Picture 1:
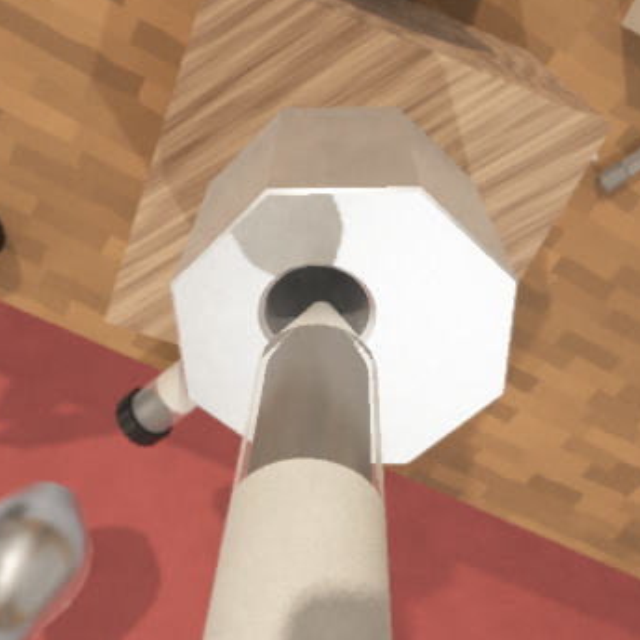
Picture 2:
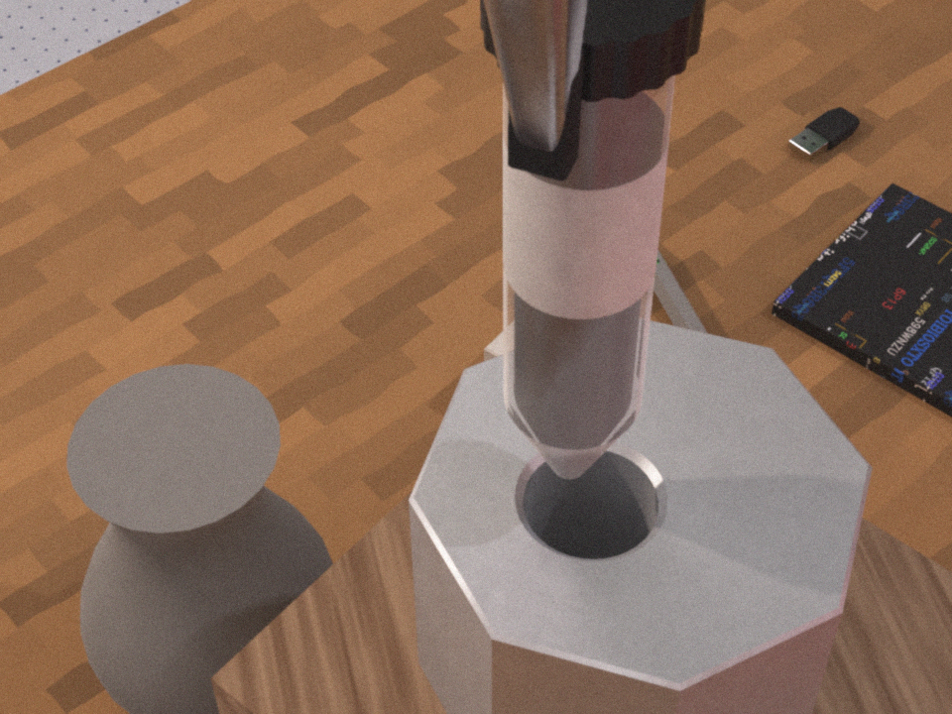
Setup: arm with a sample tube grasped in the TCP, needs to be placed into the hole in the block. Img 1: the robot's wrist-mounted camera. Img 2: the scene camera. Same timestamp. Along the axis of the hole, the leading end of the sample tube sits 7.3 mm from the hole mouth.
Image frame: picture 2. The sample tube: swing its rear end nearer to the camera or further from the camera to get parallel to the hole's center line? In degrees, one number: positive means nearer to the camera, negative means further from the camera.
-2
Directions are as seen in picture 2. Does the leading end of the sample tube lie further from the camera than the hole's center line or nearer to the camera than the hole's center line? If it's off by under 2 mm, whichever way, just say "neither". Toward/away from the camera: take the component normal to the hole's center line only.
Further
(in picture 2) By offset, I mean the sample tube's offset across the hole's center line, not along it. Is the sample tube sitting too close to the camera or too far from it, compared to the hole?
Too far
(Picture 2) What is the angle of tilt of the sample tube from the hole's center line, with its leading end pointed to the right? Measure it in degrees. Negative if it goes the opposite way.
0
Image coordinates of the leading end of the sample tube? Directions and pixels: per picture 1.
(321, 312)
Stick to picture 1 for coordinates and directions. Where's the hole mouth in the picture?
(317, 315)
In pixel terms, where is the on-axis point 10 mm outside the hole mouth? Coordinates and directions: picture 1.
(316, 336)
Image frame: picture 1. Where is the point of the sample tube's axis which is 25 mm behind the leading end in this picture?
(317, 373)
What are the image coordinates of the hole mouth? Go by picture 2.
(591, 497)
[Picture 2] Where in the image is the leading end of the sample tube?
(569, 465)
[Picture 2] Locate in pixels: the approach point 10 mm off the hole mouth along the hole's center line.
(593, 469)
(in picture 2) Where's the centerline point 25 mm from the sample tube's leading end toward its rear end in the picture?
(572, 394)
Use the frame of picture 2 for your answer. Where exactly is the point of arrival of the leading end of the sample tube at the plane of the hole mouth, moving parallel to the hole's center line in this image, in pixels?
(567, 486)
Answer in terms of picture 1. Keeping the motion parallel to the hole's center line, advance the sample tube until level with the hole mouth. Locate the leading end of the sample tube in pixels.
(321, 297)
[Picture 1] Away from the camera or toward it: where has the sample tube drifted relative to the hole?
Toward it
